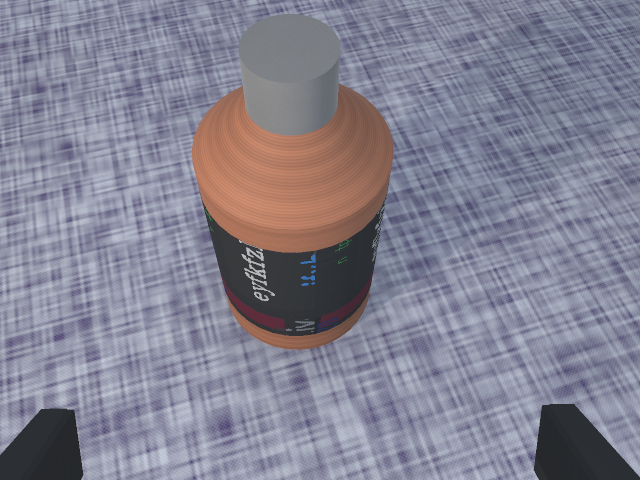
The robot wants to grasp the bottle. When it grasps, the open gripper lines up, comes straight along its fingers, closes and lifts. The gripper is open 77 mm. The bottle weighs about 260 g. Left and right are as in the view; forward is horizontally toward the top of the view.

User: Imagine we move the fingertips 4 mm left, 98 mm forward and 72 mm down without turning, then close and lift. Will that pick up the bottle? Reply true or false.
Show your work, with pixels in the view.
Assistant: Open fingertips: (191, 211) and (409, 210)
Their height above the table: 72 mm
Way in: clear.
The fingers overlap it by 33 mm from their tips.
Width at the pads: 64 mm
Once gripped, the pads press on it about 10° from head-on.
Weight: about 260 g
Center of mass: (295, 213)
The pads can hold that.
Answer: true
